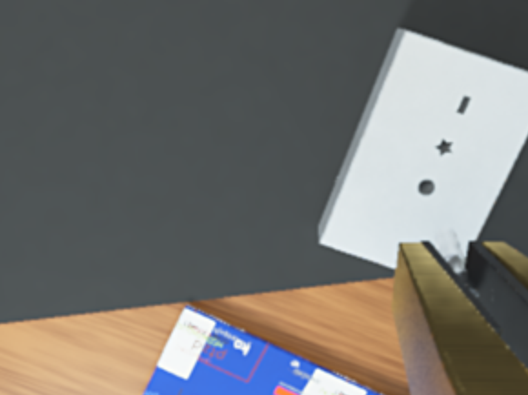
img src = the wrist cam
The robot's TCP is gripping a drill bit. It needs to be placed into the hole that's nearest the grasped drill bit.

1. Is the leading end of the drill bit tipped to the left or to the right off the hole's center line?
Right

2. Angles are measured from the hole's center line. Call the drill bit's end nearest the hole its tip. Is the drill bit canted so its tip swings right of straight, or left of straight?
Right

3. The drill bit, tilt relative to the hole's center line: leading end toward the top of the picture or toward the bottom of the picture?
Down

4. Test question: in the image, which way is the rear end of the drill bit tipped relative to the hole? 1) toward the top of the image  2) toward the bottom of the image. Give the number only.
1

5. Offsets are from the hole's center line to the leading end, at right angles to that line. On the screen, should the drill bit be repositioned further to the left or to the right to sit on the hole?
It should be repositioned further to the right.

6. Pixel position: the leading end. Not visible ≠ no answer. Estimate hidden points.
(445, 236)

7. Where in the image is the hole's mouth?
(426, 187)

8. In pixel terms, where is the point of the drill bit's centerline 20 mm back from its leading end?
(452, 257)

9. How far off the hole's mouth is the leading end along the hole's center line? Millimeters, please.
42.5 mm

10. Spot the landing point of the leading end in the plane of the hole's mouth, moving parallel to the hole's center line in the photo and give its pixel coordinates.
(415, 188)
